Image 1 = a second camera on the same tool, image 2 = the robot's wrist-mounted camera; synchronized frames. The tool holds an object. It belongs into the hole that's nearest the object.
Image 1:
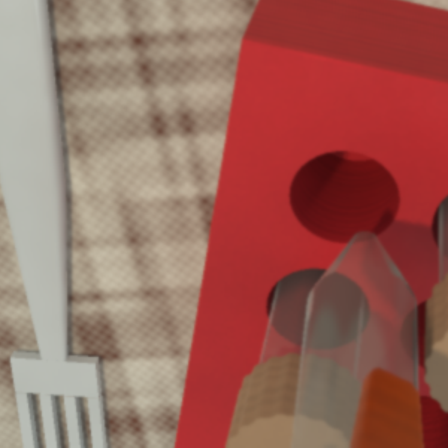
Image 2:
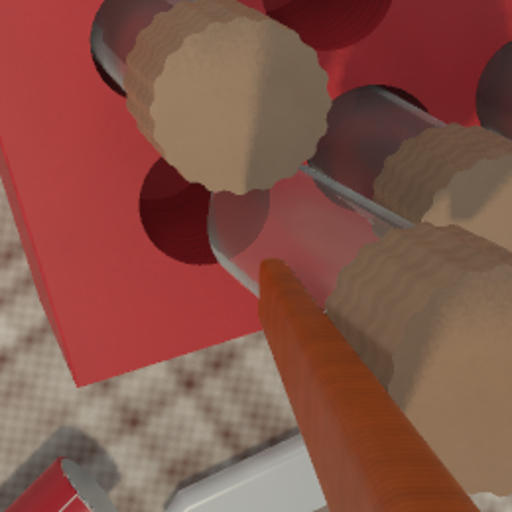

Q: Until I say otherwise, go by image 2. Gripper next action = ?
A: Tilt the object's tail end 3° left and 4° down in the image, pivoting on its tip. Move the object 5 mm down in the image. Then push it straight in.

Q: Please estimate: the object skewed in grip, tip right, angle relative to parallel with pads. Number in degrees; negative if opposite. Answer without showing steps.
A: -6

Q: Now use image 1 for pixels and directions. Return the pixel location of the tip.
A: (365, 241)

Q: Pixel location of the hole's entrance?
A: (344, 198)

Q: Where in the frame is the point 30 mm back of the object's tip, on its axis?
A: (358, 396)

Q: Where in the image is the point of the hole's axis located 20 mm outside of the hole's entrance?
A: (332, 276)

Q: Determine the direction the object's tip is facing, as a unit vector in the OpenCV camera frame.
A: [-0.01, -0.52, 0.85]

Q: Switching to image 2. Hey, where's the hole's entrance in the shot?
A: (204, 202)

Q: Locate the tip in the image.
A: (226, 190)

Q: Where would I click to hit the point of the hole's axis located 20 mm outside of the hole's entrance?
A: (255, 259)

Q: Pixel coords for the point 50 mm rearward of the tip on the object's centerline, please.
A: (439, 337)

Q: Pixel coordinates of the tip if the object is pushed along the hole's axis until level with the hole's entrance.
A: (206, 170)

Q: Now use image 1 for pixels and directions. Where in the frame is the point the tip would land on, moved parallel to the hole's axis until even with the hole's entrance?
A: (368, 210)

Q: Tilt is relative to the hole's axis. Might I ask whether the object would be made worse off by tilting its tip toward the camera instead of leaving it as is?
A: Yes

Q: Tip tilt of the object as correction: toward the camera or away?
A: As correction, the tip should be tilted 5° away from the camera.

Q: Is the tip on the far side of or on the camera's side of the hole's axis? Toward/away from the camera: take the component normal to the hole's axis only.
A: far side

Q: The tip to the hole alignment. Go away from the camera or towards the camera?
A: towards
